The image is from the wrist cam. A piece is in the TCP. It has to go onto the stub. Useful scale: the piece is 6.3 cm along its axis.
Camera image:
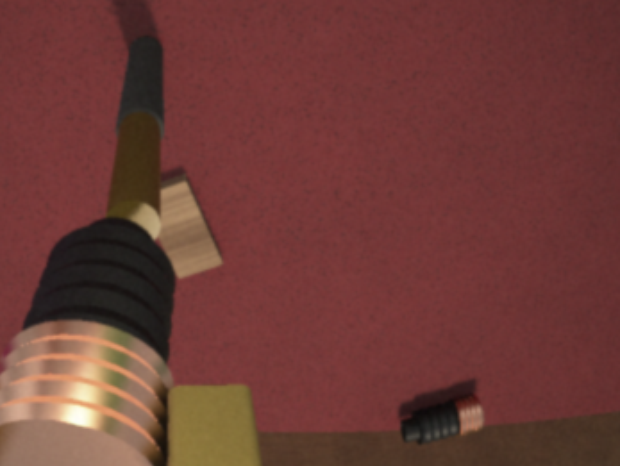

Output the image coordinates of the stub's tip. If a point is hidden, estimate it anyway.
[132, 225]
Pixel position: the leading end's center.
[117, 250]
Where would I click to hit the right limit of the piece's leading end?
[156, 255]
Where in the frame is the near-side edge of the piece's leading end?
[119, 216]
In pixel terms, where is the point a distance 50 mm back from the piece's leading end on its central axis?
[79, 415]
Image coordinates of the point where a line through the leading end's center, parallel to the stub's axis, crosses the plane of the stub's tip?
[119, 223]
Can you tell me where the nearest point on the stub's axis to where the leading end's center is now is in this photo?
[130, 251]
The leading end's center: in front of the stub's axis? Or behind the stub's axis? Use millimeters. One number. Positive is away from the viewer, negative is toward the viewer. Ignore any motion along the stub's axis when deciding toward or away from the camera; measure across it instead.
-0.1
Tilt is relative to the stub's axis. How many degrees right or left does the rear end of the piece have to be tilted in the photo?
4° right.
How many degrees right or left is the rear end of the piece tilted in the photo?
4° left.
